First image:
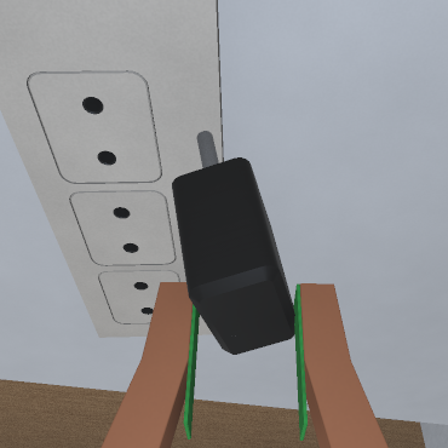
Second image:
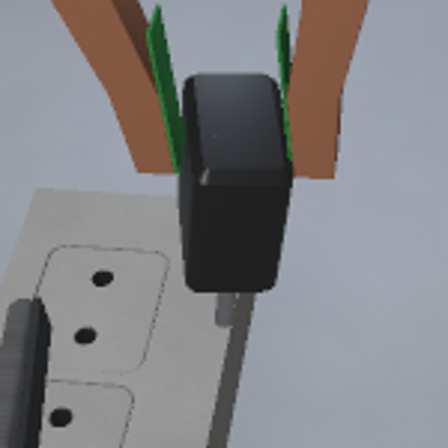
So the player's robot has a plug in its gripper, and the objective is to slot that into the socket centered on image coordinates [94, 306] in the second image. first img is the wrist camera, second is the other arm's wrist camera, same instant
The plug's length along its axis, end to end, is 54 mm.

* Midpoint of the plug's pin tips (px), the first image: (214, 161)
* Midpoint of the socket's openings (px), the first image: (100, 133)
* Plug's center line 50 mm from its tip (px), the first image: (246, 306)
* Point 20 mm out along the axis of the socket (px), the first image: (91, 181)
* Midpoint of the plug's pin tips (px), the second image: (220, 290)
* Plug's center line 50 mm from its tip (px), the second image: (236, 134)
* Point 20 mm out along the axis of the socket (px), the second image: (79, 252)
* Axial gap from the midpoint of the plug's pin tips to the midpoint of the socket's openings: 11.3 mm
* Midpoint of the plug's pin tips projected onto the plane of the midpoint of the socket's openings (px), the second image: (224, 320)
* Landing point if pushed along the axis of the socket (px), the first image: (214, 134)
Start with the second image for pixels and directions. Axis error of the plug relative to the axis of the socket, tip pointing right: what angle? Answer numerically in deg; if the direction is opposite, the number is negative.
-8
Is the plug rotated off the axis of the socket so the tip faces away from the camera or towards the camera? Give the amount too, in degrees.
Away, 3°
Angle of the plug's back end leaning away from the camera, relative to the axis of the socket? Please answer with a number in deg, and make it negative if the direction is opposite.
-3
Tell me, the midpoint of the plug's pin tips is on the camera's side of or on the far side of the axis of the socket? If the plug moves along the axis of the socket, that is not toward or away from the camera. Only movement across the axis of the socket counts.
Camera's side
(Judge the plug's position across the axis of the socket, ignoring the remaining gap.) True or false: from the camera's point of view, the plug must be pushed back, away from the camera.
True
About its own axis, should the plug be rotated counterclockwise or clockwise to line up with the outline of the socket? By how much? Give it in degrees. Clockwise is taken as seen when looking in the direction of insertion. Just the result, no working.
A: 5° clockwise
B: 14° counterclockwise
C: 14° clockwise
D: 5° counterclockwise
C
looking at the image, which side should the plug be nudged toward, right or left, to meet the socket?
left
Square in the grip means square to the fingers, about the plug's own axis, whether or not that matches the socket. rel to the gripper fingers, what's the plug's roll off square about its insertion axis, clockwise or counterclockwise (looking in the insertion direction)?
counterclockwise
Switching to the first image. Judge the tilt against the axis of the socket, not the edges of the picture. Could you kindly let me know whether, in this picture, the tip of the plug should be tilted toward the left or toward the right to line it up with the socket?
The tip should be tilted toward the right.
